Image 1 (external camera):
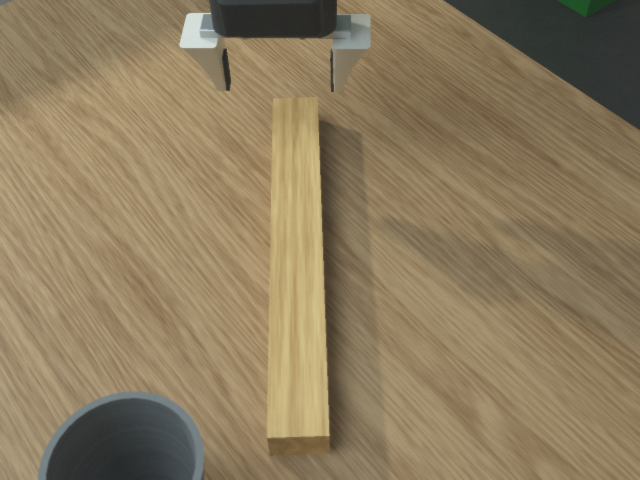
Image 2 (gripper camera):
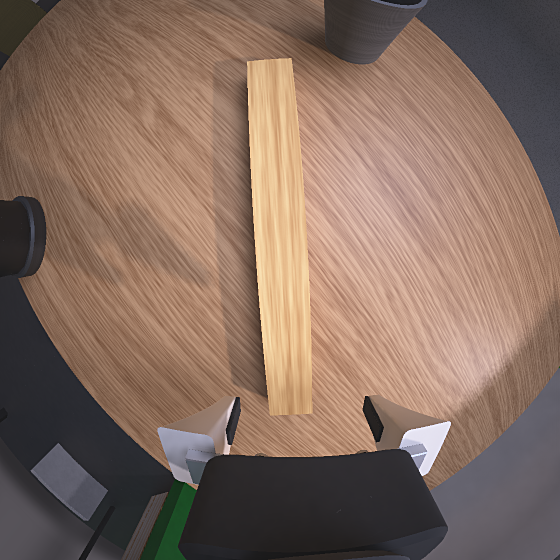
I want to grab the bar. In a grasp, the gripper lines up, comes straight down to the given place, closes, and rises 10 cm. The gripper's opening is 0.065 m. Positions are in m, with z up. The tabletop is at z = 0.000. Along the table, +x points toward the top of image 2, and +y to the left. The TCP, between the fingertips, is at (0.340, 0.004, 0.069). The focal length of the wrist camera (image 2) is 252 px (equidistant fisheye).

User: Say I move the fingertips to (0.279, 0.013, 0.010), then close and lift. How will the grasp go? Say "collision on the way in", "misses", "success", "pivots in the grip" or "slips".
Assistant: misses

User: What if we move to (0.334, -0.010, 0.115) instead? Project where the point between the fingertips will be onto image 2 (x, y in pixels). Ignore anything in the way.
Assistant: (342, 479)

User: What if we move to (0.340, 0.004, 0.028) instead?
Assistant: (299, 369)

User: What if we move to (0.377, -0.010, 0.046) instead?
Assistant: (327, 324)

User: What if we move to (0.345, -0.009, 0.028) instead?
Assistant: (319, 361)
